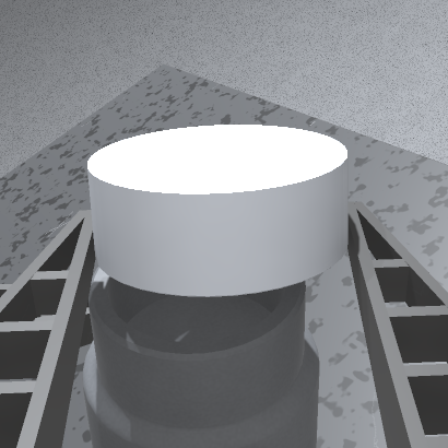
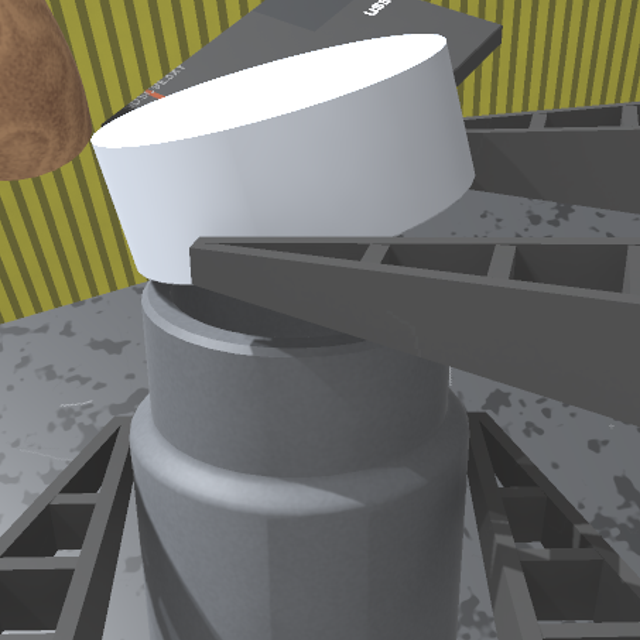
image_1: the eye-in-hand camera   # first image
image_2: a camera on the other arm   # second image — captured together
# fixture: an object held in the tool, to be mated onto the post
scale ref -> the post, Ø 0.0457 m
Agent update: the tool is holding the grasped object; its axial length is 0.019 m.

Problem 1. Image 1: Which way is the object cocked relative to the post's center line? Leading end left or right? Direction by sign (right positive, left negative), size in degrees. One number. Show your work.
Leading end at (222, 243)
10 mm back along its center line: (220, 197)
If it were straight, that would be at (221, 203)
The difference has a component of 0.3 px left
At about 4.97 px/mm, that's 0.3 / 4.97 = 0.1 mm
Its tail end leans asin(0.1 / 10) = 1° that way, so its leading end points right
Answer: 1
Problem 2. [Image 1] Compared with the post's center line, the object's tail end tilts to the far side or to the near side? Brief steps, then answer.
Leading end at (222, 243)
10 mm back along its center line: (220, 197)
If it were straight, that would be at (221, 203)
The difference has a component of 7.1 px to the far side
At about 2.73 px/mm, that's 7.1 / 2.73 = 2.6 mm
Its tail end leans asin(2.6 / 10) = 15° that way, so its leading end points to the near side
Answer: far side
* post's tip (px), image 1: (197, 280)
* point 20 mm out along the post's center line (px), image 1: (193, 200)
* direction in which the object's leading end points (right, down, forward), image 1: [0.03, 0.97, 0.26]
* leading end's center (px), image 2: (304, 214)
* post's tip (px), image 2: (298, 284)
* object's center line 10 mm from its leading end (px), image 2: (285, 149)
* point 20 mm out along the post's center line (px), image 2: (295, 150)
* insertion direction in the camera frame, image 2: [0.00, 0.90, 0.45]
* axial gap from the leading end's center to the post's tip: 8.9 mm
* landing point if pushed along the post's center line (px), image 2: (304, 270)
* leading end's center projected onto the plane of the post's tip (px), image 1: (223, 277)
